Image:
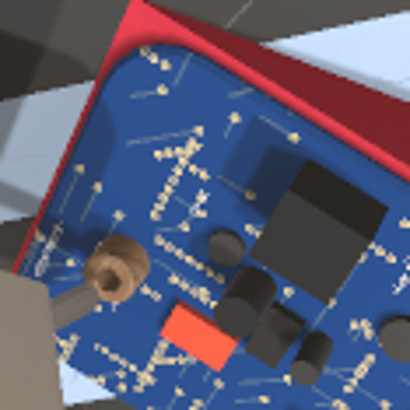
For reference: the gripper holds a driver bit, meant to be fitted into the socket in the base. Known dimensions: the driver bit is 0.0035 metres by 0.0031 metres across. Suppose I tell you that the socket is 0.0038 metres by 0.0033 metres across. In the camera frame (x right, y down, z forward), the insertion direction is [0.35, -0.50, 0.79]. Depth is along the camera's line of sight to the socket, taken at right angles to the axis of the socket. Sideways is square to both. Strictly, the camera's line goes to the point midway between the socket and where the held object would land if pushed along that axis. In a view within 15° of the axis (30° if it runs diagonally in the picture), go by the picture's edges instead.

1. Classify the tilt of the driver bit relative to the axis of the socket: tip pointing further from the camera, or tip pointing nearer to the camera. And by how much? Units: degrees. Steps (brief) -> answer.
Tip at [88, 296]
10 mm back along its center line: [46, 319]
If it were straight, that would be at [51, 341]
The difference has a component of 11.9 px nearer to the camera
At about 6.3 px/mm, that's 11.9 / 6.3 = 1.9 mm
Its tail end leans asin(1.9 / 10) = 11° that way, so its tip points further from the camera
So: 11° further
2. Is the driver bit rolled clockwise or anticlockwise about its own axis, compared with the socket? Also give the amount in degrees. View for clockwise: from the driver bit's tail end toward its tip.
Can't tell exactly from this view: probably between 29° clockwise and 9° anticlockwise. A closer look or another angle would help.
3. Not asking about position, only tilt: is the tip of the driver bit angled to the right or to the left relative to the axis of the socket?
Right
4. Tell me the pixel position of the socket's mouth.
[107, 280]
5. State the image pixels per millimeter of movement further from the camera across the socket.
6.1
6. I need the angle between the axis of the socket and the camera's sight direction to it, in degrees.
41
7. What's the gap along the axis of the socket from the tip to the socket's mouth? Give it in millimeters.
4.2 mm
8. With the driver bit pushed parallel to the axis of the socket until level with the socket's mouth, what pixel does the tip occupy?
[103, 279]
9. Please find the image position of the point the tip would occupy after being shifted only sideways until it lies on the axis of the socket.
[92, 297]
